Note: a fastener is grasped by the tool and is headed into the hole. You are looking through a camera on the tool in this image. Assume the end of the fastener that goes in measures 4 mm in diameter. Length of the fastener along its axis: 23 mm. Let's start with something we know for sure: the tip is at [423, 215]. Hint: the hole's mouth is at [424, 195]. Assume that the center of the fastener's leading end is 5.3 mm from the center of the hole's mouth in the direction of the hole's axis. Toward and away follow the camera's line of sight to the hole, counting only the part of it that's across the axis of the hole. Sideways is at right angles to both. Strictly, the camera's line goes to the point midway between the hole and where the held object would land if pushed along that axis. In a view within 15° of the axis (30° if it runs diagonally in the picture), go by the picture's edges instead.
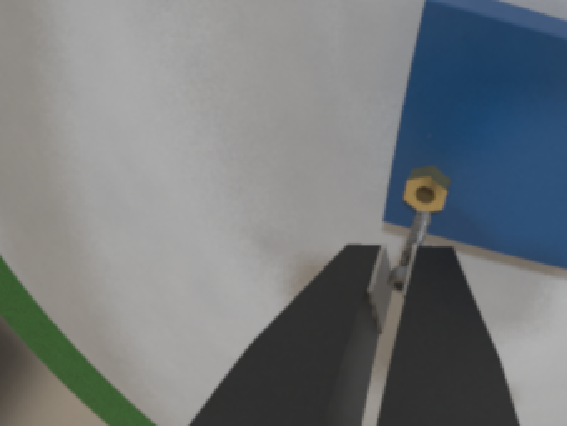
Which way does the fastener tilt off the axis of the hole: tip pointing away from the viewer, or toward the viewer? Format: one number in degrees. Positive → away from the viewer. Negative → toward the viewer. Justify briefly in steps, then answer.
If it were straight, the fastener would be seen about 40° from end-on
It's seen about 45° from end-on
Its tail end leans 45 - 40 = 5° away from the viewer, so its tip points toward the viewer
Answer: -5
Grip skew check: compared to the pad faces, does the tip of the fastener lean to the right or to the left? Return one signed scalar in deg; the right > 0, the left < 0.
6
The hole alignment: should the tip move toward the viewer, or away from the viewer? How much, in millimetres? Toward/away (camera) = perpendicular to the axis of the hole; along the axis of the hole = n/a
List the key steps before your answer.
Tip at [423, 215], hole at [424, 195]
Gap along the axis ≈ 5.3 mm
Pushed straight in, it lands at [427, 203]
Its miss has a component of 6.5 px away from the viewer
Scale that way ≈ 3.03 px/mm
Offset = 6.5 / 3.03 = 2.1 mm
Answer: 2.1 mm toward
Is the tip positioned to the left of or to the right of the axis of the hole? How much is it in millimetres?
1.3 mm right
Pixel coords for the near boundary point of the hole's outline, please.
[427, 187]
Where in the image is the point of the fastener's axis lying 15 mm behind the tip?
[409, 258]
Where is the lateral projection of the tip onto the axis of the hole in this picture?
[420, 207]
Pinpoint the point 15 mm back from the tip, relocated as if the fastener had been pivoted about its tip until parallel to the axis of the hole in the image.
[410, 254]
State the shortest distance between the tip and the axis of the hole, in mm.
2.5
